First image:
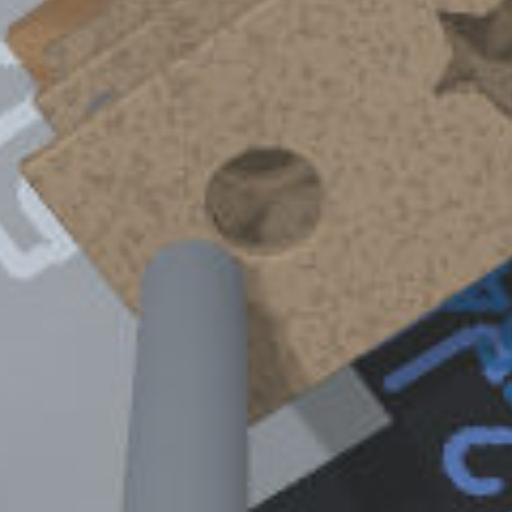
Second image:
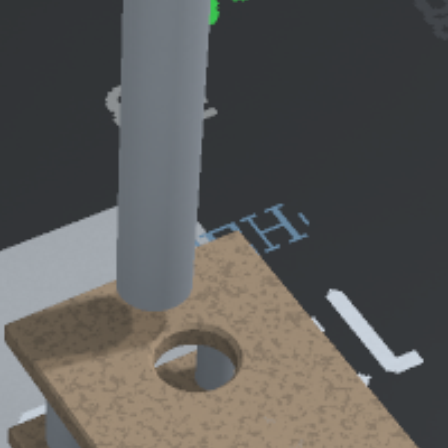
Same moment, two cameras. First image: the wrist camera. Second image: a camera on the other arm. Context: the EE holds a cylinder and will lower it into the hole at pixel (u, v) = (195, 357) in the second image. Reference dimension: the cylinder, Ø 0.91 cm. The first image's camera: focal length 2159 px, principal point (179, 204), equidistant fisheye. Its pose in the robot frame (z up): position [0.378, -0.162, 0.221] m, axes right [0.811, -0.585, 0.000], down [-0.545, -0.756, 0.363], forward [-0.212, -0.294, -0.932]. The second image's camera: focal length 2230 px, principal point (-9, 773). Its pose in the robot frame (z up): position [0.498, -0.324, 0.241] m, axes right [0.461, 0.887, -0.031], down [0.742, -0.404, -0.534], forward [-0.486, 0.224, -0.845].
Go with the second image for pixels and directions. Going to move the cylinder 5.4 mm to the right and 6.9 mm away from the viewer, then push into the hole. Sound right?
Not yet. That move goes the wrong way. Move the cylinder 5.4 mm to the right and 6.9 mm toward the viewer. Then push it straight in.
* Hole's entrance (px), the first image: (267, 206)
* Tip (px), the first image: (193, 287)
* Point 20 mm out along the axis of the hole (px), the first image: (276, 296)
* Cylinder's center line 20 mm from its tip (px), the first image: (190, 388)
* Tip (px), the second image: (154, 283)
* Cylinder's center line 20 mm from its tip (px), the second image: (160, 151)
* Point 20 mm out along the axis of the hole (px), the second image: (204, 232)
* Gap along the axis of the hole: 4.9 mm
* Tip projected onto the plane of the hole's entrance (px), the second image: (153, 312)
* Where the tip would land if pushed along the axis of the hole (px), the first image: (193, 266)
